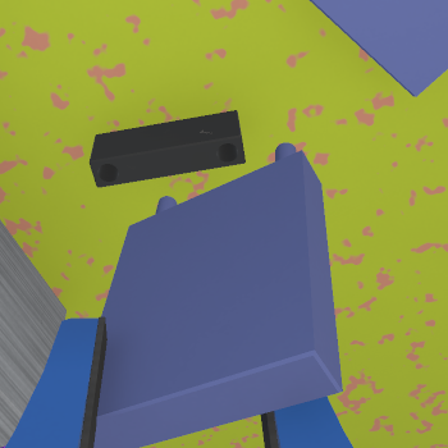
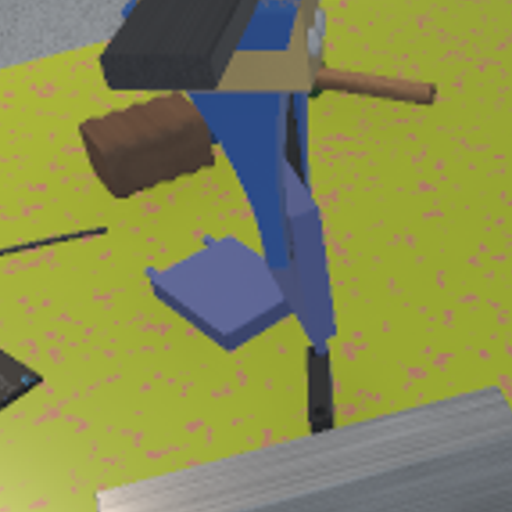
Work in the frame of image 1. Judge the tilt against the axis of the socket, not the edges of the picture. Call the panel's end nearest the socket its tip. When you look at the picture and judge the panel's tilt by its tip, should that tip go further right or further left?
The tip should go further left.

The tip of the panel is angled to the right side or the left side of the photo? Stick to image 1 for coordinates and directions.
It is angled to the right side.

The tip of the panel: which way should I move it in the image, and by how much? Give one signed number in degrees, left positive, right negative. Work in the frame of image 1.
7°

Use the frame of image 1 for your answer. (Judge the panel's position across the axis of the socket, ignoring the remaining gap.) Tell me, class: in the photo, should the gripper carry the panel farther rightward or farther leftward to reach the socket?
It should carry it farther leftward.

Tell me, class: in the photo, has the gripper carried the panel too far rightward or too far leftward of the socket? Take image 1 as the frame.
It has carried it too far rightward.

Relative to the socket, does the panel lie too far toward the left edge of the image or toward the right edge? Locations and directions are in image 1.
It lies too far toward the right edge.

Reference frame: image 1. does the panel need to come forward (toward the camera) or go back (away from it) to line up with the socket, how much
back, 4 mm

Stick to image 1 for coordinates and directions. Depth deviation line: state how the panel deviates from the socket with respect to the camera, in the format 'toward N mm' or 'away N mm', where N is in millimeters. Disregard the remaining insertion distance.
toward 4 mm

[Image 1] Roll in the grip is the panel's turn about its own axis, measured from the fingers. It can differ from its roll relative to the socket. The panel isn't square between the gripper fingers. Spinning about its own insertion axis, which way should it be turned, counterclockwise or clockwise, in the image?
clockwise

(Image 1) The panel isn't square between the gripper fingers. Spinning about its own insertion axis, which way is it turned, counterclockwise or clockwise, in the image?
counterclockwise

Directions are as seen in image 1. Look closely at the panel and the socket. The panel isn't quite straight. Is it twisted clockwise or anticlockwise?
anticlockwise

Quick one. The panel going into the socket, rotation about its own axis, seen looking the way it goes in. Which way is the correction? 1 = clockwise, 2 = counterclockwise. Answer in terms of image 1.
1

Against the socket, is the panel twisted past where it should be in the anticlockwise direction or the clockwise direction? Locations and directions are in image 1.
anticlockwise
